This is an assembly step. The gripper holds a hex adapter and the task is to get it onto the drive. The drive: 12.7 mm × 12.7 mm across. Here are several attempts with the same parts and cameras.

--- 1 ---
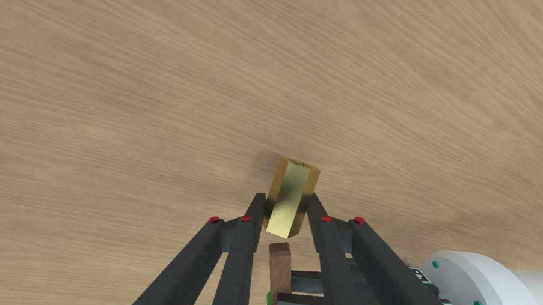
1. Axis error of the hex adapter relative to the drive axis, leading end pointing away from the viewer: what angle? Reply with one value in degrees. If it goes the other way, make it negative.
-3

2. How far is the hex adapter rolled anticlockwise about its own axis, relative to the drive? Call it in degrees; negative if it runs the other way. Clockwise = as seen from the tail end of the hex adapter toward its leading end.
+15

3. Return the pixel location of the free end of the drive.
(279, 246)

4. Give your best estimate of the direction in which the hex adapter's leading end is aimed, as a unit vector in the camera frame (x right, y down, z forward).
[-0.30, 0.94, 0.15]

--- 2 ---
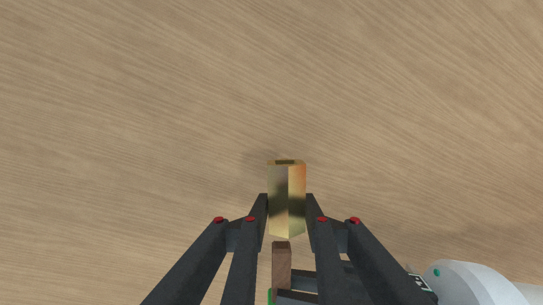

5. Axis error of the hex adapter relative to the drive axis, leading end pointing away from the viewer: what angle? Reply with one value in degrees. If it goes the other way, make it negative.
-1

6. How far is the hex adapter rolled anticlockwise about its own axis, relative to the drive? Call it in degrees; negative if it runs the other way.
+2

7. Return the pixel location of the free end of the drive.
(281, 244)

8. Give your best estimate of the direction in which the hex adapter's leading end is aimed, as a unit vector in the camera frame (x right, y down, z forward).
[0.01, 0.98, 0.18]

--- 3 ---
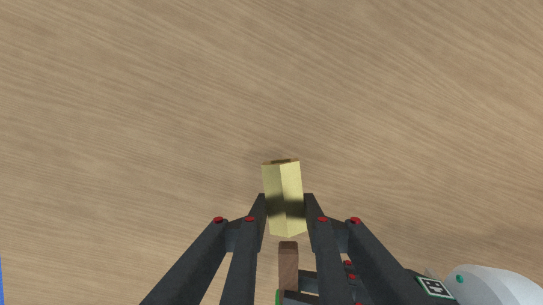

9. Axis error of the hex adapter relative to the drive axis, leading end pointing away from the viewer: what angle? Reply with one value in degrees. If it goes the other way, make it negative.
-4

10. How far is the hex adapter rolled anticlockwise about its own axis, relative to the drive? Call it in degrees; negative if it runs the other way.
0

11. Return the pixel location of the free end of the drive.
(288, 245)

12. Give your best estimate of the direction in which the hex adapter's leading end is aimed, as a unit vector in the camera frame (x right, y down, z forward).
[0.12, 0.98, 0.13]

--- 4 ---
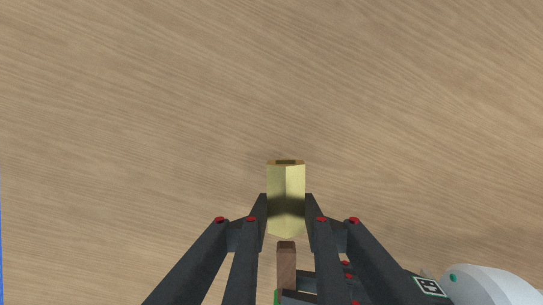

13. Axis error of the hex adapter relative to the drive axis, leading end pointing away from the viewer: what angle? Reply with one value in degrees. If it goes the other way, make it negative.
0

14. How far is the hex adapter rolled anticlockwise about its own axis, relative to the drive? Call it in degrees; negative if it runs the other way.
0

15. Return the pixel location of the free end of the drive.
(286, 244)

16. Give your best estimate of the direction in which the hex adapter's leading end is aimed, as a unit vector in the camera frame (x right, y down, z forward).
[0.01, 0.98, 0.18]

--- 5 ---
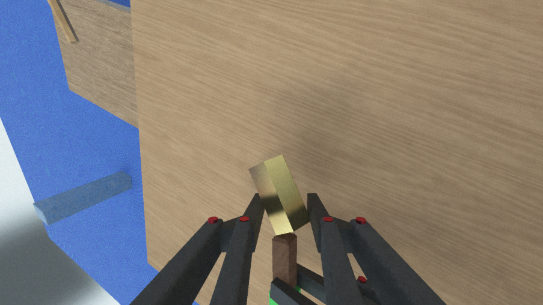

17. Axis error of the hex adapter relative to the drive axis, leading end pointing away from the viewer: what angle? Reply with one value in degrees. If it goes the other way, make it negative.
-13

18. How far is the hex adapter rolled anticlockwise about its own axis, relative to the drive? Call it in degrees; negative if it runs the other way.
+29

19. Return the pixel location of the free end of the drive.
(284, 234)

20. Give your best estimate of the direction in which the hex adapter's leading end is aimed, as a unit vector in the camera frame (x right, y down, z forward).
[0.40, 0.92, -0.06]

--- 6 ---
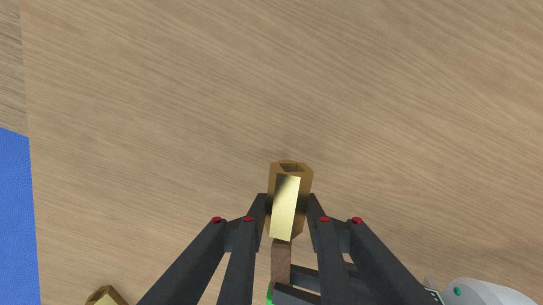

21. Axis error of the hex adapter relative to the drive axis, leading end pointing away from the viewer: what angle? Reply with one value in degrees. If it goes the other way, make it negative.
+7

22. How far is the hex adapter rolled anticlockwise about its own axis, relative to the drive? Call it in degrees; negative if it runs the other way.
+26

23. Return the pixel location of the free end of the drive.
(281, 240)

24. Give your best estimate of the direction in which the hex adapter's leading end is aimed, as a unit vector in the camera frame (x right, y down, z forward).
[-0.12, 0.93, 0.35]

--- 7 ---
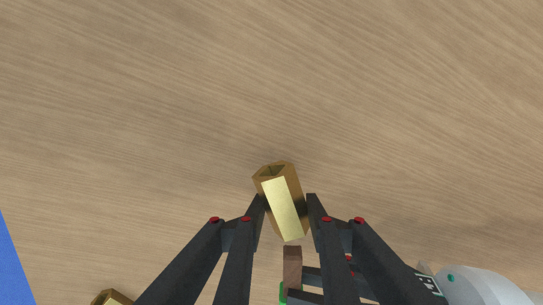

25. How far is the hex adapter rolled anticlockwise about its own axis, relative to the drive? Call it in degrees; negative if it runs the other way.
-26

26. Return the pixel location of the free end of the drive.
(292, 250)

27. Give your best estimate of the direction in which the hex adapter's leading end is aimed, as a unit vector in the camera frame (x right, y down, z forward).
[0.31, 0.88, 0.35]

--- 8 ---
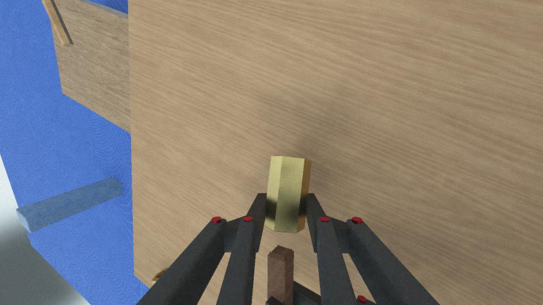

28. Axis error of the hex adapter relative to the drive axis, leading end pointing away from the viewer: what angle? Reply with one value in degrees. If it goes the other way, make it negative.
-11

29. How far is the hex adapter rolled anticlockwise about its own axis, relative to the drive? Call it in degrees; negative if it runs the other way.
+1

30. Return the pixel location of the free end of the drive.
(281, 250)

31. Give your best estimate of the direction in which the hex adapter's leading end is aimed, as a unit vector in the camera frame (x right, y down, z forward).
[-0.11, 0.99, -0.05]
